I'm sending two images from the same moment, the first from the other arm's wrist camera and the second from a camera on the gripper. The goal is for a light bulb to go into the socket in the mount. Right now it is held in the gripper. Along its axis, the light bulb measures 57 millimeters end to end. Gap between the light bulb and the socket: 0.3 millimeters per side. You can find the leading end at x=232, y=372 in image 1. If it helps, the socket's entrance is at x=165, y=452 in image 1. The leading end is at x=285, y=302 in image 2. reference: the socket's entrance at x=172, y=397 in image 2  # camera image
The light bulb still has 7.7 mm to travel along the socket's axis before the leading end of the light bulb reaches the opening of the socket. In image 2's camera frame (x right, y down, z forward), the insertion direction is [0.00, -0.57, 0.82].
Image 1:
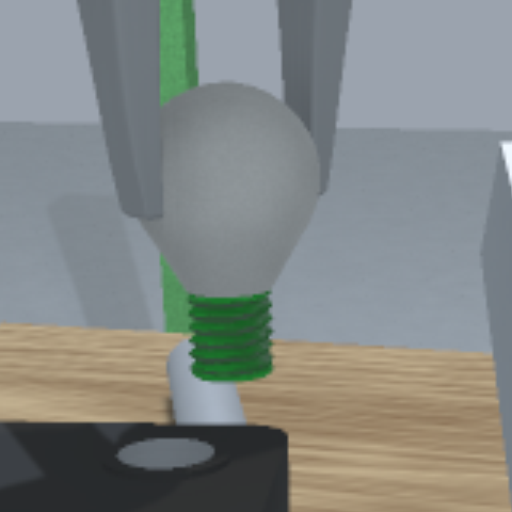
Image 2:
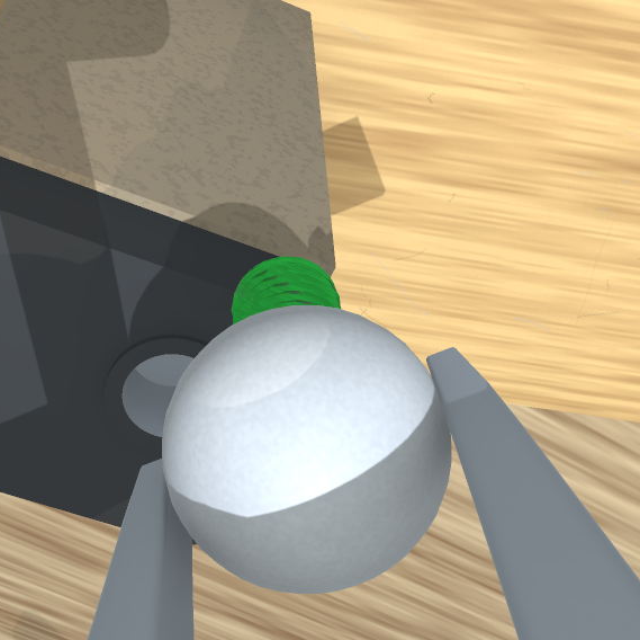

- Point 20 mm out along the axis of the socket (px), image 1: x=161, y=345
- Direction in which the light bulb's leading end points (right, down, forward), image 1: [0.04, 0.97, 0.22]
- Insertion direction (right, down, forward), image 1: [0.03, 0.98, 0.22]
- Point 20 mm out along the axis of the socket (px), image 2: x=171, y=467
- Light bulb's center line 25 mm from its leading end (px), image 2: x=296, y=390
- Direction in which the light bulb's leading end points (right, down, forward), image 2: [0.01, -0.58, 0.82]
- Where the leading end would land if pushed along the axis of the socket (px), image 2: x=281, y=279
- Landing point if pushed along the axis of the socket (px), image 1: x=233, y=409
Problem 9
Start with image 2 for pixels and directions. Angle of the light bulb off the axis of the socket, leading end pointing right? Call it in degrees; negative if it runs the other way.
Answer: 0
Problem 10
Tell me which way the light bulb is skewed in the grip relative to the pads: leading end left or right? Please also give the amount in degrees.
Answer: 0 deg
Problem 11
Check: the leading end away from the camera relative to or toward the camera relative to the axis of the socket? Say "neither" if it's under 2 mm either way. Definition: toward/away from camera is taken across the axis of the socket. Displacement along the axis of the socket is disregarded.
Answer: Toward
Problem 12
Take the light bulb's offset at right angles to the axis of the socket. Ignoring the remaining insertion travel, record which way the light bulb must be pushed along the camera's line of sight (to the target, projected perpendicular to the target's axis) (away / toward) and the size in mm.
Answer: Away, 22 mm
